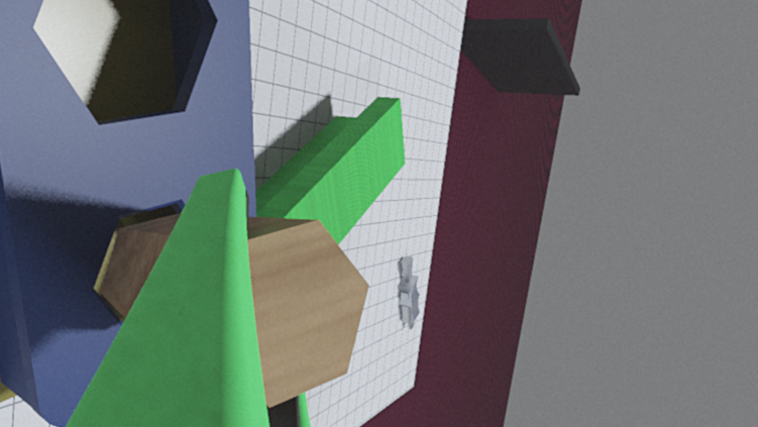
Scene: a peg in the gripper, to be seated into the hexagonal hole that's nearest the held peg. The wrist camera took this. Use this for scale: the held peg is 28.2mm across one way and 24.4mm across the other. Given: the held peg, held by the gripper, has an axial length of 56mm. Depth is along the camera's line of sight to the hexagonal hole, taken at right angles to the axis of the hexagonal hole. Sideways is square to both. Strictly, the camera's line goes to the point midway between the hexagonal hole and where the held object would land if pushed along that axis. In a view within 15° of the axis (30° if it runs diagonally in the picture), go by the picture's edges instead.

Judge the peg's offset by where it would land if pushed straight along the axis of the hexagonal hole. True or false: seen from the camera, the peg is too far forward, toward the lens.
True

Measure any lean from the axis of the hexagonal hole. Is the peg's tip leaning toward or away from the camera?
It's leaning away from the camera.

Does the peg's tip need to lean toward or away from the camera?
It needs to lean toward the camera.

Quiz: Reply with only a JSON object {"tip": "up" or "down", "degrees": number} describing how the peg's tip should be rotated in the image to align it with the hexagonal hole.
{"tip": "up", "degrees": 3}

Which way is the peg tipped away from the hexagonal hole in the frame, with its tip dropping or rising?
dropping

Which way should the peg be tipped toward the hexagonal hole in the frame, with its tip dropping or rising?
rising
